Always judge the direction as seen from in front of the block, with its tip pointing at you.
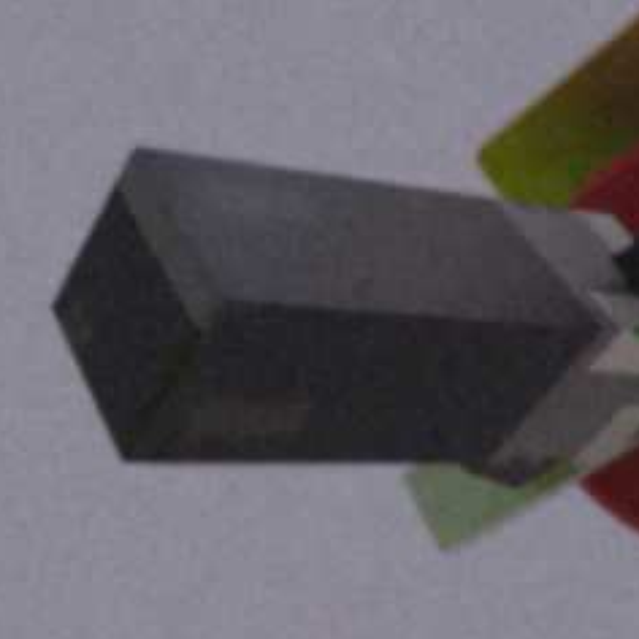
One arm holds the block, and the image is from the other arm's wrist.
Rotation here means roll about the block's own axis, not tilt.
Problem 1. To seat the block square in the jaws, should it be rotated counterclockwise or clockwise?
Clockwise
